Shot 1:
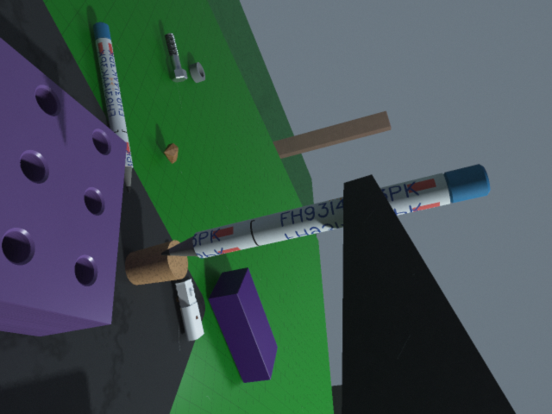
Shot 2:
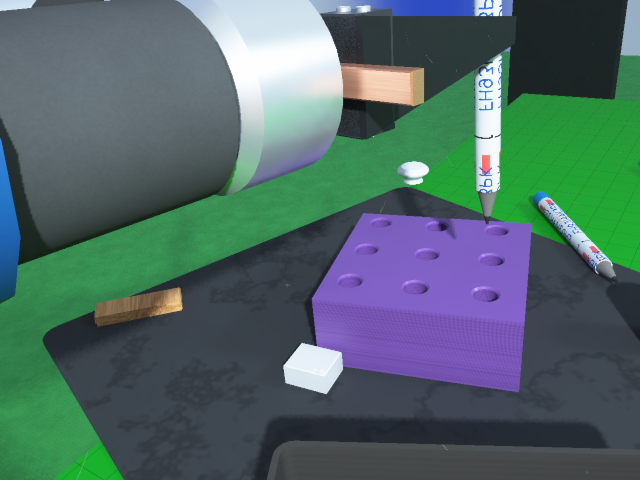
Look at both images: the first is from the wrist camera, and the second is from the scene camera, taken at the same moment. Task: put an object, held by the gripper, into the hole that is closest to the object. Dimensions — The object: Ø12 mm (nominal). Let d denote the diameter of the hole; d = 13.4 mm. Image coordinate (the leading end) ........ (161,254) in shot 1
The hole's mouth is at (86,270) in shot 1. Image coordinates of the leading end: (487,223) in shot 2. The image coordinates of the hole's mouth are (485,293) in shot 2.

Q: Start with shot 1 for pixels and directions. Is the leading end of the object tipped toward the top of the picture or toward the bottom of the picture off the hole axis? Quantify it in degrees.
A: 1 degree down
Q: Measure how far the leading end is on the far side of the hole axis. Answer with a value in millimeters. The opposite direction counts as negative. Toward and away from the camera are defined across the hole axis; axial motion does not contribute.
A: -0.6
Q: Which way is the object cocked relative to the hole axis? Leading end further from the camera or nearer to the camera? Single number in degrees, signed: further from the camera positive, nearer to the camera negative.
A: 2
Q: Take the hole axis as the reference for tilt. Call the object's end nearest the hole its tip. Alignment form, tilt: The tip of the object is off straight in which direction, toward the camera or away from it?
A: The tip is off straight by 2° away from the camera.
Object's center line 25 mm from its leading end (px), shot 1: (209,242)
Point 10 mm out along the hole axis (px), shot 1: (103,266)
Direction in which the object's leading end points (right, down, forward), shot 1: [-0.93, 0.23, 0.28]
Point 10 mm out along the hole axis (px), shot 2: (486,278)
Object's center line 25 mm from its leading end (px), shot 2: (487,178)
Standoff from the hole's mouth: 42.9 mm
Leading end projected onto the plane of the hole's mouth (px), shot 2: (484,293)
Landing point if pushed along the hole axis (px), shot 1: (85,270)
